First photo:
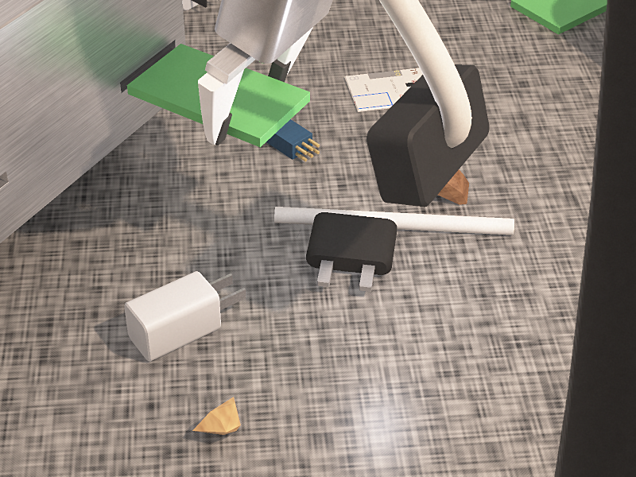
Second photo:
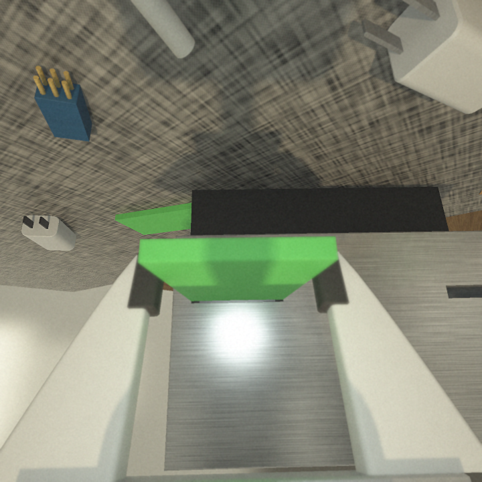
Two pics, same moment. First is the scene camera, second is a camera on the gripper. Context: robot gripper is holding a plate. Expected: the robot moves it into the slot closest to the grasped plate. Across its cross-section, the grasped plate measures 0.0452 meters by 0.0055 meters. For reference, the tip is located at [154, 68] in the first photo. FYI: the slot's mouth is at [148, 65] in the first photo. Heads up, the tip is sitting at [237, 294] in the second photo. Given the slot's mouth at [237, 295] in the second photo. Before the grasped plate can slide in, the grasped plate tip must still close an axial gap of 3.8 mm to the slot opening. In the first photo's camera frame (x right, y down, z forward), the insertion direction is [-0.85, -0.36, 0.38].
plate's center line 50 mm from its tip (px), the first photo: [233, 99]
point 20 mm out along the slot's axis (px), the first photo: [179, 77]
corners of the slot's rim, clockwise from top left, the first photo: [120, 82], [174, 39], [175, 50], [121, 92]
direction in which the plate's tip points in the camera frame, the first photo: [-0.85, -0.36, 0.38]
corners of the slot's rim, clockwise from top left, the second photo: [191, 290], [282, 288], [283, 301], [191, 303]
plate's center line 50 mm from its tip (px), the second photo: [237, 275]
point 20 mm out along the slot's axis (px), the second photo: [237, 290]
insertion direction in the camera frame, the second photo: [-0.01, 0.30, 0.95]
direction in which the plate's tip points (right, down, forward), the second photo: [-0.02, 0.30, 0.95]
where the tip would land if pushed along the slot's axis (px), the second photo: [237, 295]
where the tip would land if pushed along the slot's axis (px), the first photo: [148, 66]
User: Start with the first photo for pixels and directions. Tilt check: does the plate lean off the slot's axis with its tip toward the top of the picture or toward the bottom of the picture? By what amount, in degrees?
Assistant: 0°
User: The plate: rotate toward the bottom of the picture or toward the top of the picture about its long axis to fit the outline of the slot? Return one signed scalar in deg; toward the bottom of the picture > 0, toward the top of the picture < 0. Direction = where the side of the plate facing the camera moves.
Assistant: 0
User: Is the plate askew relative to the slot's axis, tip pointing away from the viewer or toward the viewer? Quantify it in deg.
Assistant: 0°
